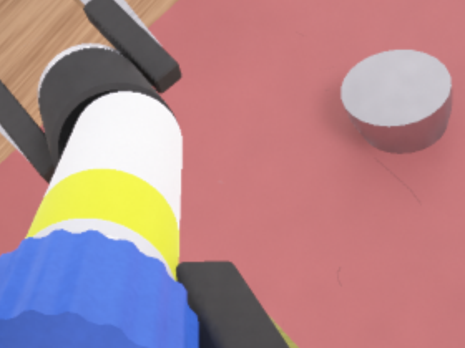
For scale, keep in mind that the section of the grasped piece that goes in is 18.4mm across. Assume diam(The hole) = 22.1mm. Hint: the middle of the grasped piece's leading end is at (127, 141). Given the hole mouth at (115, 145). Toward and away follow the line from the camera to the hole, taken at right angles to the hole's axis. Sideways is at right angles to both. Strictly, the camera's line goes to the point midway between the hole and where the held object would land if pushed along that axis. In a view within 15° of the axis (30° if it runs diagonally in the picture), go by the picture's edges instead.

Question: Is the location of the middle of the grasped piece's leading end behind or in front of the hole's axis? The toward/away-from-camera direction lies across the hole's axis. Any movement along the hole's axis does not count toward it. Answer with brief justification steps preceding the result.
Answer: Tip at (127, 141), hole at (115, 145)
Gap along the axis ≈ 13.0 mm
Pushed straight in, it lands at (114, 118)
Its miss has a component of 24.4 px toward the viewer
Scale that way ≈ 4.93 px/mm
Offset = 24.4 / 4.93 = 4.9 mm
Answer: in front
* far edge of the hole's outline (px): (140, 191)
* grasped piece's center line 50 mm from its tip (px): (90, 300)
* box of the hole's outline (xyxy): [58, 90, 172, 198]
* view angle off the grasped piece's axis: 21°
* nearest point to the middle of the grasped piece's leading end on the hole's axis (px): (128, 170)
